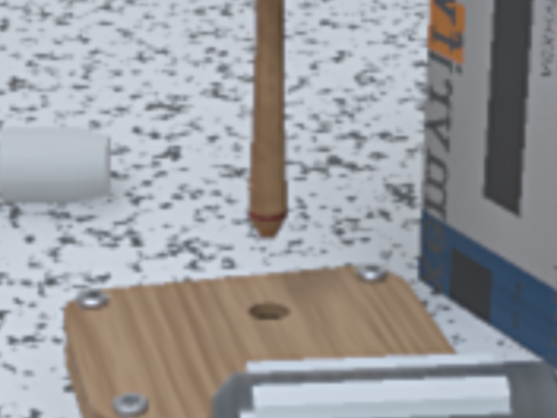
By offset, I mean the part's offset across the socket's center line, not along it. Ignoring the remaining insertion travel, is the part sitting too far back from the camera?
Yes.
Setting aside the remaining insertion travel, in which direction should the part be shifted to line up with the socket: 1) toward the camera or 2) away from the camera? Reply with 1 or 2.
1
